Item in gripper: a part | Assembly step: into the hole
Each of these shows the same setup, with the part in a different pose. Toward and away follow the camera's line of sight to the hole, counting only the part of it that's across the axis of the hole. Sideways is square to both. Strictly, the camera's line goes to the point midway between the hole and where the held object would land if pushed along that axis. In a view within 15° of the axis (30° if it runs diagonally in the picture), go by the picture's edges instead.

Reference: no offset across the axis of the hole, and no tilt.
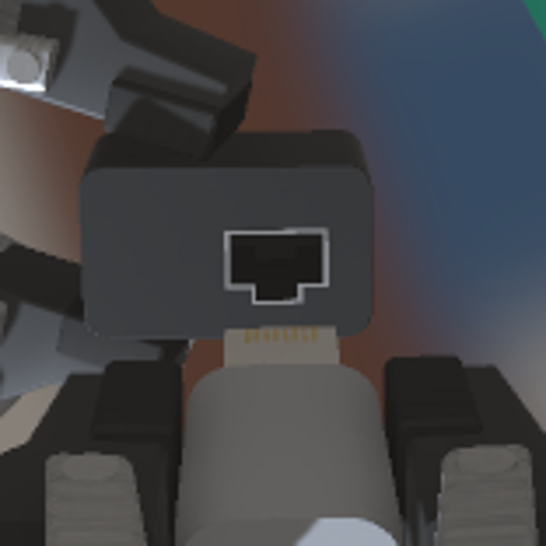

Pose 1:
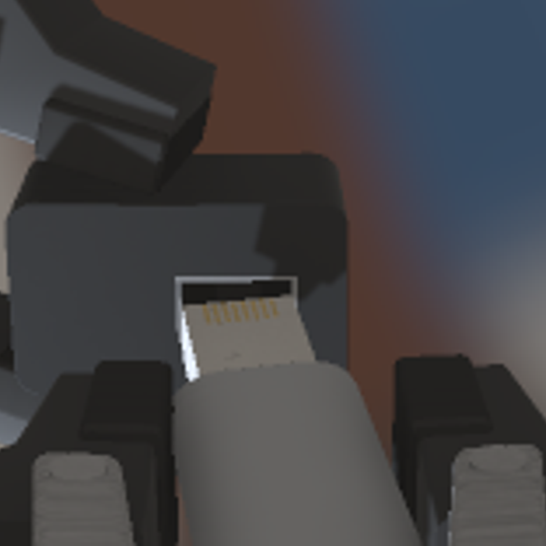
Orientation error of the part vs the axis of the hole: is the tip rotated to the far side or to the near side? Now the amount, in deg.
10° to the near side
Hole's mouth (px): (237, 309)
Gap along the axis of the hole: 3.9 mm

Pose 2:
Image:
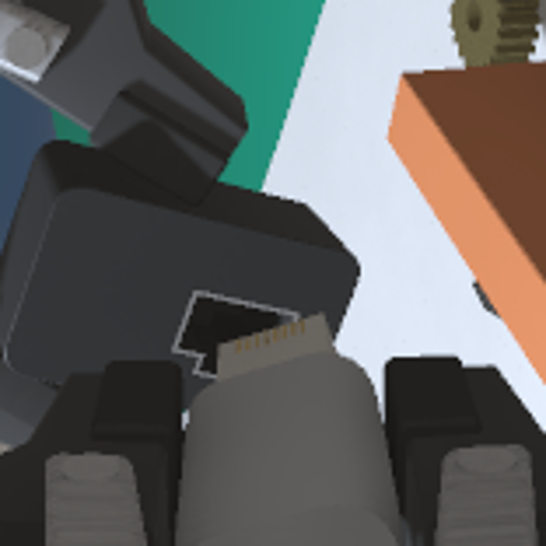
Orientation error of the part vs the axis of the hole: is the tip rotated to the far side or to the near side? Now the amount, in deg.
10° to the far side
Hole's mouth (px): (236, 332)
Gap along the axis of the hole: 9.3 mm

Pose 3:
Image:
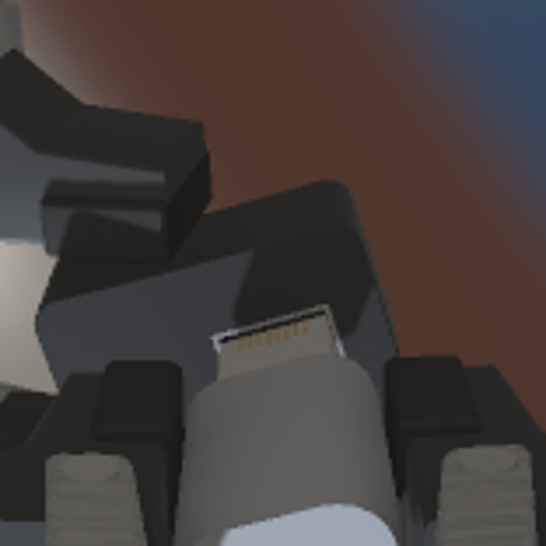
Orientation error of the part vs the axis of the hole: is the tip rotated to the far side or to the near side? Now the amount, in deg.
0°
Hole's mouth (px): (280, 351)
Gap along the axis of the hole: 1.1 mm

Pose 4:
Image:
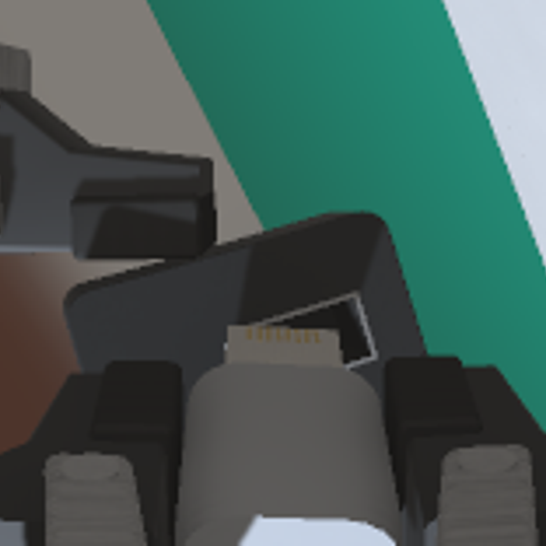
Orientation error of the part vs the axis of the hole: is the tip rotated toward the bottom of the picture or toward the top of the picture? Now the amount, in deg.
19° up
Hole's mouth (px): (311, 342)
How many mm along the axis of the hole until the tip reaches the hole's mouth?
Hard to tell when looking along the axis: roughly 0 to 6 mm. A look from the side would help.

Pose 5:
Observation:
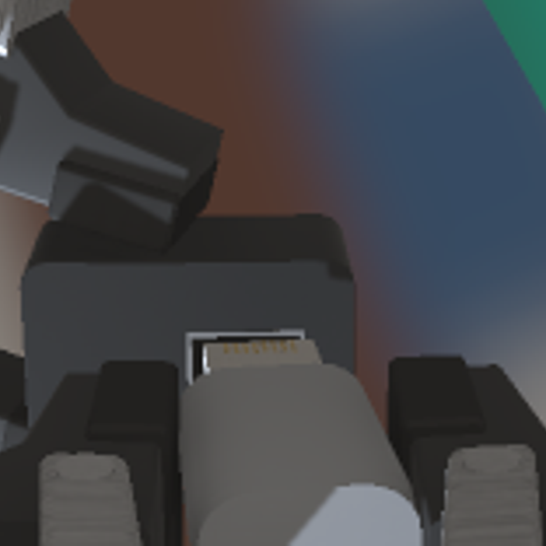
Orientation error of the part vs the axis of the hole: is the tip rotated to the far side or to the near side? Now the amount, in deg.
4° to the far side
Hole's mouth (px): (246, 364)
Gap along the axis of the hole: 5.4 mm

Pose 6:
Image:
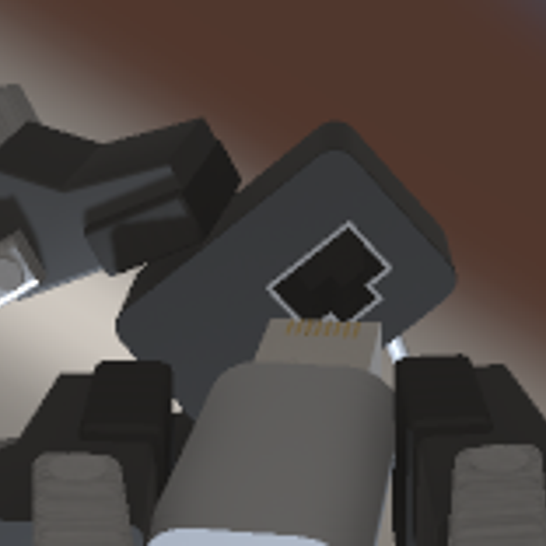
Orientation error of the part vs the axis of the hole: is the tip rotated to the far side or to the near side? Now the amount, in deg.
7° to the near side
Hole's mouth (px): (328, 278)
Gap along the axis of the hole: 18.4 mm

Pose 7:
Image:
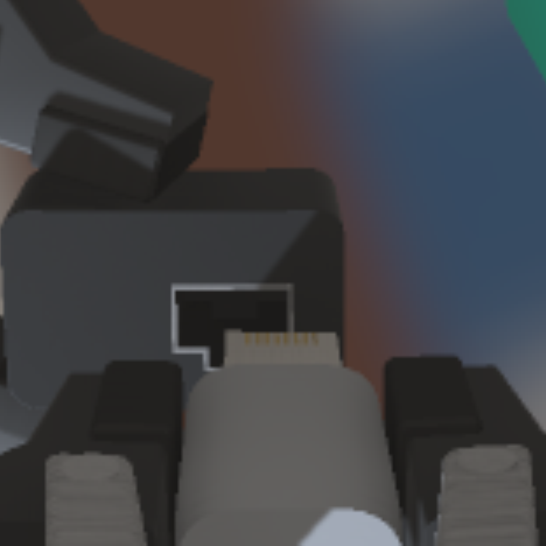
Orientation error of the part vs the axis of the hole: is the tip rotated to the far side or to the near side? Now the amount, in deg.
0°
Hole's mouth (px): (232, 319)
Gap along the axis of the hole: 1.2 mm
